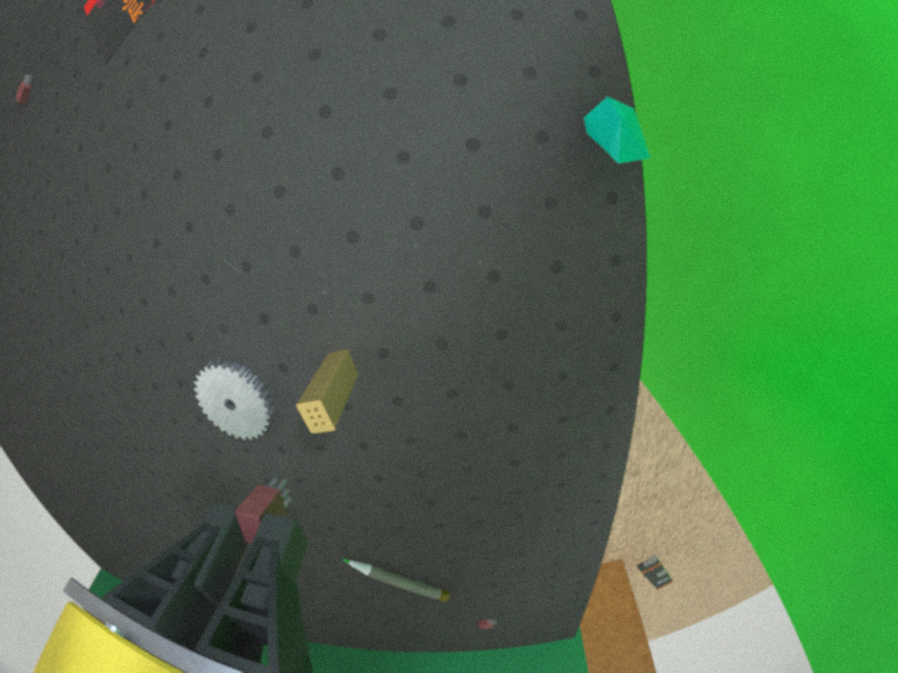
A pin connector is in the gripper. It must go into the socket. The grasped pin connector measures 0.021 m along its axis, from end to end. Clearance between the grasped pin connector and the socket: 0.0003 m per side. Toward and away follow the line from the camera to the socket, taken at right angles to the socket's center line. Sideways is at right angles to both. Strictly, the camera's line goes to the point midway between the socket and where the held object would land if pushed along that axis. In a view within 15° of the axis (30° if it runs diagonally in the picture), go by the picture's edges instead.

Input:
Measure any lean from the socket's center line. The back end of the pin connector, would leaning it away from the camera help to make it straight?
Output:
Yes

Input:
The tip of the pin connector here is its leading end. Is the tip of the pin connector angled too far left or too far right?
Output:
Too far right

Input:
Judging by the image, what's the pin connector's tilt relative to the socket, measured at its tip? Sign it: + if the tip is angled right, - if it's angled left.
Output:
8.7°

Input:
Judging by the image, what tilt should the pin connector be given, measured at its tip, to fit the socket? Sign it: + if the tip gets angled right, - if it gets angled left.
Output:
-8.7°

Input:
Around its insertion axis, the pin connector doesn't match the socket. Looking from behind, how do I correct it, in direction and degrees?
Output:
Counter-clockwise by 14.4°
